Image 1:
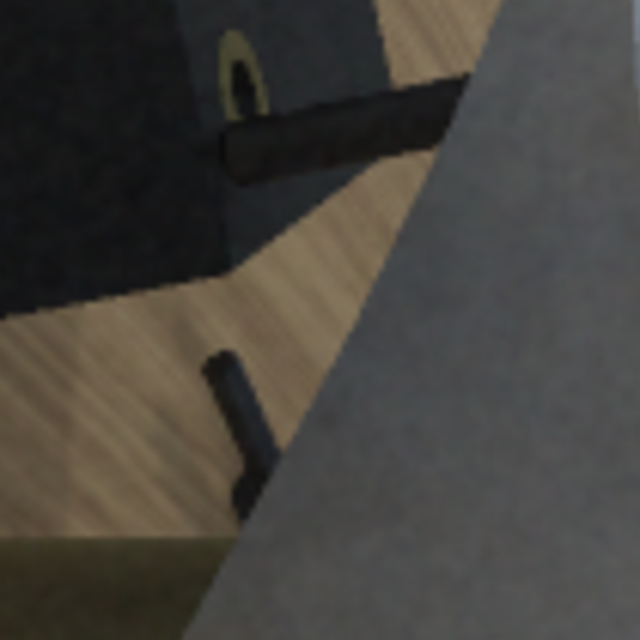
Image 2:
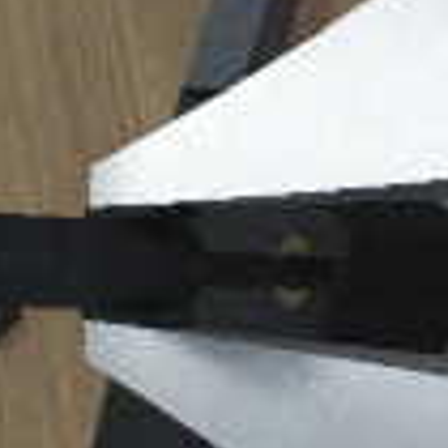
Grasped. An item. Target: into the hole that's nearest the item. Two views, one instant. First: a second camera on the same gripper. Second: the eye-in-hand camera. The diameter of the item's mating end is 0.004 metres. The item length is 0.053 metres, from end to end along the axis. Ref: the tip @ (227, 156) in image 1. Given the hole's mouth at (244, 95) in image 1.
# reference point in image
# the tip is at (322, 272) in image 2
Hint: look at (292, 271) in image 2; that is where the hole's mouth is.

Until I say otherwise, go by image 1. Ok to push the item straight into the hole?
No. Move the item 3.4 mm toward the top of the picture and 5.8 mm further from the camera. Then push it straight in.

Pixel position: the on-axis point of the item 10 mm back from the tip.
(389, 123)

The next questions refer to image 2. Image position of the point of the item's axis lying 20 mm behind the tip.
(168, 266)

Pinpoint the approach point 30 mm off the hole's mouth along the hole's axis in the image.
(60, 262)

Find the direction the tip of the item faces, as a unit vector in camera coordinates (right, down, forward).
[0.91, 0.01, 0.42]

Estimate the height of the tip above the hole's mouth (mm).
0.2

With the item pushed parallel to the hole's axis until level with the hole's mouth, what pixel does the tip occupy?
(323, 272)

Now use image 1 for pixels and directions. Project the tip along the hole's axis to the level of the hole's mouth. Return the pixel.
(224, 156)
